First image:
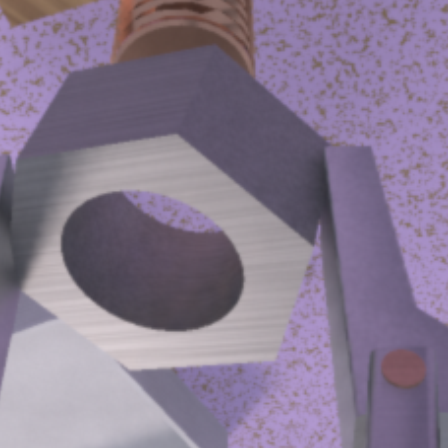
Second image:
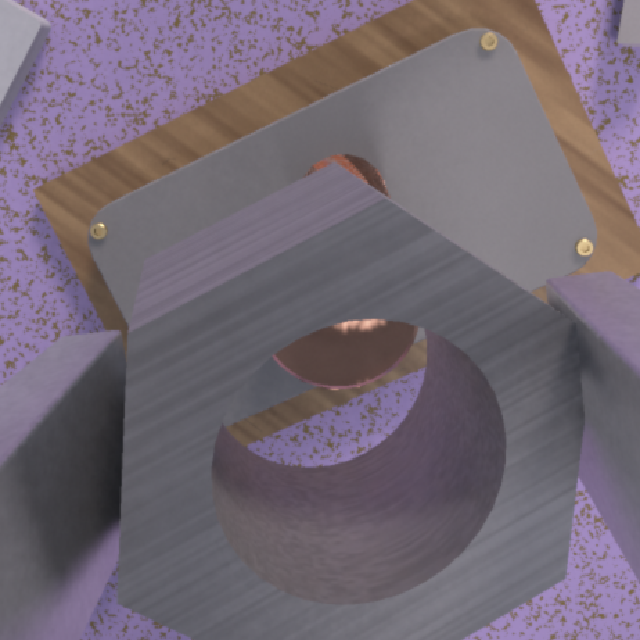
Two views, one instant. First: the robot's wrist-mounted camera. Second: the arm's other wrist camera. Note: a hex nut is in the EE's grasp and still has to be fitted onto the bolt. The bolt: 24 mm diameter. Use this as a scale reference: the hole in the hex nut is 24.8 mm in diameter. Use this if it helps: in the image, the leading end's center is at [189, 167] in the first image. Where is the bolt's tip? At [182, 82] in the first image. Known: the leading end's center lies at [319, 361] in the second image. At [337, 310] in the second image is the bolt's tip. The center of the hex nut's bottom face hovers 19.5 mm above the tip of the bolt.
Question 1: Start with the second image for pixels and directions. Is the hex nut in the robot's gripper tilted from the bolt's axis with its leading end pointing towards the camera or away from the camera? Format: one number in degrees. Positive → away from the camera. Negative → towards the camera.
-0.3
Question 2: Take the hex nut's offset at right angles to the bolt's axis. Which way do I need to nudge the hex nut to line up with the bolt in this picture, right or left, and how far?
Right, 1.7 mm
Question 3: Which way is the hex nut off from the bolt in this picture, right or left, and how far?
Left, 1.7 mm
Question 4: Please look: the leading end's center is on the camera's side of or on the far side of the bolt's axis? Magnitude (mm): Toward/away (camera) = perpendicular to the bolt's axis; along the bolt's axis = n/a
camera's side, 0.7 mm
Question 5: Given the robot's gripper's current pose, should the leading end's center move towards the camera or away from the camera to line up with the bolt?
away
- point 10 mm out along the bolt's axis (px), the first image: [180, 121]
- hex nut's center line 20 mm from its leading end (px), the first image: [151, 262]
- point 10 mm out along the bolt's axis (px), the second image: [335, 336]
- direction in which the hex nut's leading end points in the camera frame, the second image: [-0.16, -0.13, 0.98]
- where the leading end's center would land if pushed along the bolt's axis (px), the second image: [325, 304]
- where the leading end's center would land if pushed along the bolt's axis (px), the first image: [192, 86]
